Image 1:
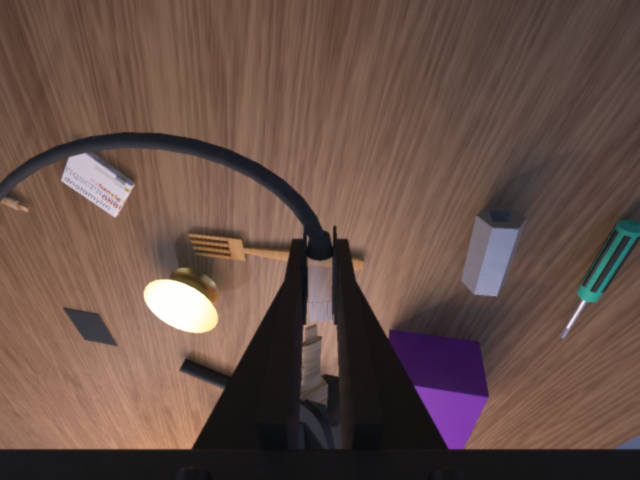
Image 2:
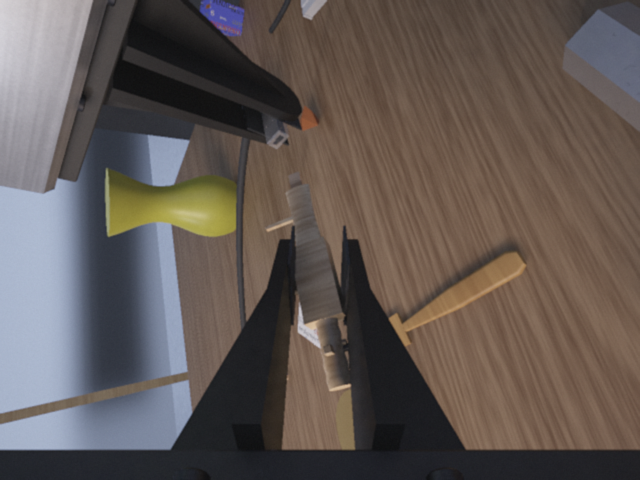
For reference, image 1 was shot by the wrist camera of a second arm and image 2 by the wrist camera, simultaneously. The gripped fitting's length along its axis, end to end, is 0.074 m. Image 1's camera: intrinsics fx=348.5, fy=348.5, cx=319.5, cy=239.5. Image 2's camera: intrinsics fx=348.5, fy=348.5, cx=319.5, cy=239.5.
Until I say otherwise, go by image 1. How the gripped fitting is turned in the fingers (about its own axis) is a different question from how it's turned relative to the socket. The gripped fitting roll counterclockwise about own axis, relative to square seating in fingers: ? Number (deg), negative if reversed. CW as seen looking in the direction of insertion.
19.7
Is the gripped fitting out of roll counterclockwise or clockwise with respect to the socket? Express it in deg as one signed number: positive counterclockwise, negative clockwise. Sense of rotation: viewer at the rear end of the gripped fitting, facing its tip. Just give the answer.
-27.1
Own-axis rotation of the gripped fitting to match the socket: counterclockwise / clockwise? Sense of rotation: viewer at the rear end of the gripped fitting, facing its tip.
Counterclockwise
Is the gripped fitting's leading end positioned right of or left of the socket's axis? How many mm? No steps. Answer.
Left, 3.0 mm
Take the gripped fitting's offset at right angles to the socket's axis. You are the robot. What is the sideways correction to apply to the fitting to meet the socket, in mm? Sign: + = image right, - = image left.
+3.0 mm
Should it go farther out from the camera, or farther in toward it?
Farther in toward the camera, 7.2 mm.
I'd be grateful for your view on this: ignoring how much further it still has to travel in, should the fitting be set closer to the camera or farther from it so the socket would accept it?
closer
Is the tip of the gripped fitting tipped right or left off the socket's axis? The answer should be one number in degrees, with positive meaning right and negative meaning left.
1.0
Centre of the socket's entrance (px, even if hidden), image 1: (320, 316)
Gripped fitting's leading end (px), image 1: (311, 327)
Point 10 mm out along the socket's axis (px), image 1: (320, 339)
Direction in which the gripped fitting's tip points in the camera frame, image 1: [0.01, -0.86, -0.51]
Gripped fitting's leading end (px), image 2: (294, 174)
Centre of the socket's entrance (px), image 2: (278, 140)
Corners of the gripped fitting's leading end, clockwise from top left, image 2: (288, 175), (298, 171), (300, 173), (289, 177)
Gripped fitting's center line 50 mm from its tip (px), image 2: (321, 300)
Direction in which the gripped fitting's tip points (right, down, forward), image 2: [-0.20, -0.83, 0.52]
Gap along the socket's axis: 11.4 mm
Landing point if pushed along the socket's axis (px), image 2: (289, 153)
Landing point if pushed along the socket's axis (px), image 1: (310, 302)
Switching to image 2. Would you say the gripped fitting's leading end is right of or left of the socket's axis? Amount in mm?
Right, 2.9 mm
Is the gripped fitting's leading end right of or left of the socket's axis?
Right
